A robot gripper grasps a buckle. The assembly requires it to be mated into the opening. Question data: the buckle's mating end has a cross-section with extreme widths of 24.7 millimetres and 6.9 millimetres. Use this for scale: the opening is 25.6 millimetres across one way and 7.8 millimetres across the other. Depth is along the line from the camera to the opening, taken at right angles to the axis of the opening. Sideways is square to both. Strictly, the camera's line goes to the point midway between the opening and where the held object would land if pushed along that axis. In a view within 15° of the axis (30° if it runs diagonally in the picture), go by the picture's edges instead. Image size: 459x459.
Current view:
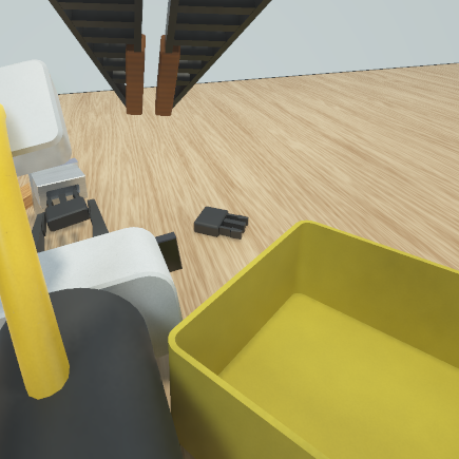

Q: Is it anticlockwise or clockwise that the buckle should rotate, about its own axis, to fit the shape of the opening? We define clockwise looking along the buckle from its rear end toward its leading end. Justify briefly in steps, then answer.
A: Across its leading end, its midline runs from (48, 202) to (76, 192)
Matched to the opening, that would run from (47, 200) to (77, 194)
So it's rolled about 9° anticlockwise
So: clockwise
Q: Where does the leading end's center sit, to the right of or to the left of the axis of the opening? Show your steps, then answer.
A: Leading end at (62, 197), opening at (63, 192)
Gap along the axis ≈ 4.3 mm
Pushed straight in, it lands at (61, 195)
Its miss has a component of 3.5 px to the left
Scale that way ≈ 1.34 px/mm
Offset = 3.5 / 1.34 = 2.6 mm
So: left
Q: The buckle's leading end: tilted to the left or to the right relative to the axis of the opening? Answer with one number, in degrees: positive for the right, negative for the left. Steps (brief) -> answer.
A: Leading end at (62, 197)
30 mm back along its center line: (68, 216)
If it were straight, that would be at (73, 215)
The difference has a component of 4.8 px to the left
At about 1.5 px/mm, that's 4.8 / 1.5 = 3.2 mm
Its rear end leans asin(3.2 / 30) = 6° that way, so its leading end points to the right
So: +6
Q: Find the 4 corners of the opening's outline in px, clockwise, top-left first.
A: (45, 191), (79, 183), (80, 193), (47, 200)
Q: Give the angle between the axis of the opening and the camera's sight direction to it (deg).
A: 28°
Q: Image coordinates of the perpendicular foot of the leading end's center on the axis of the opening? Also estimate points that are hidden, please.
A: (64, 194)
